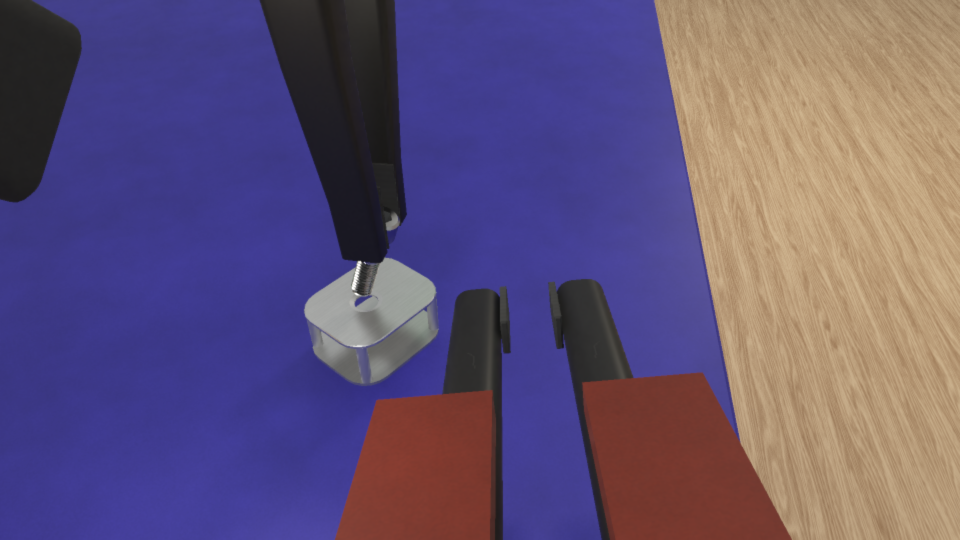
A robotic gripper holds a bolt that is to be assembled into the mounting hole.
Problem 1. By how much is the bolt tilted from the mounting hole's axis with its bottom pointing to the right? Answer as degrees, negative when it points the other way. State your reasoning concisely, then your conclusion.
Bottom at (361, 289)
10 mm back along its center line: (365, 273)
If it were straight, that would be at (358, 272)
The difference has a component of 6.9 px to the right
At about 2.29 px/mm, that's 6.9 / 2.29 = 3.0 mm
Its tail end leans asin(3.0 / 10) = 17° that way, so its bottom points to the left
Final answer: -17

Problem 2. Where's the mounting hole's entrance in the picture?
(366, 300)

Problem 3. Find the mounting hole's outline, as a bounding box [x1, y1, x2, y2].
[354, 292, 378, 309]

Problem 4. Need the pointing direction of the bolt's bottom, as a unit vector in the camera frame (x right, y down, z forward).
[-0.30, 0.70, 0.64]

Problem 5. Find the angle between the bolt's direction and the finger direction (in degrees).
20°

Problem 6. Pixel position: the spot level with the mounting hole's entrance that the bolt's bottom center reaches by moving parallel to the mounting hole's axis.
(363, 300)
